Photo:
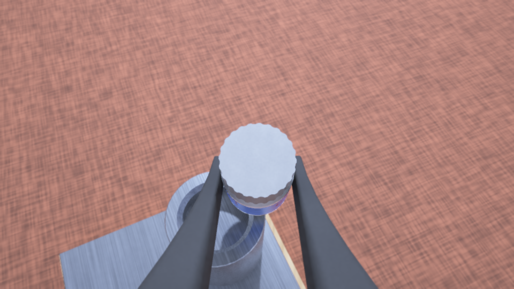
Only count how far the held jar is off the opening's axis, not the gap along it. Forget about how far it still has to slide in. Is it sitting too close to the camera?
No

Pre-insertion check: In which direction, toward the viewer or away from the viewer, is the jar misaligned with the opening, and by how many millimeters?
Away from the viewer, 10 mm

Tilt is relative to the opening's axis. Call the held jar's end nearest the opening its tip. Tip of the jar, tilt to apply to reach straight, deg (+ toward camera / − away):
13°

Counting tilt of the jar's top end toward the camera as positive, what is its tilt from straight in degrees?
13°

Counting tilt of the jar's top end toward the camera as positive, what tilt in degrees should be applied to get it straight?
-13°

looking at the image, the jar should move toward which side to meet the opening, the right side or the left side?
the left side

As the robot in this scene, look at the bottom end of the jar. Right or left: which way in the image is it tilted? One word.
right

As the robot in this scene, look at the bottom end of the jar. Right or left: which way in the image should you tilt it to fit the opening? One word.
left

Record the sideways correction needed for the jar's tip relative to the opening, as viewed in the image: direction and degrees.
Left, 2°
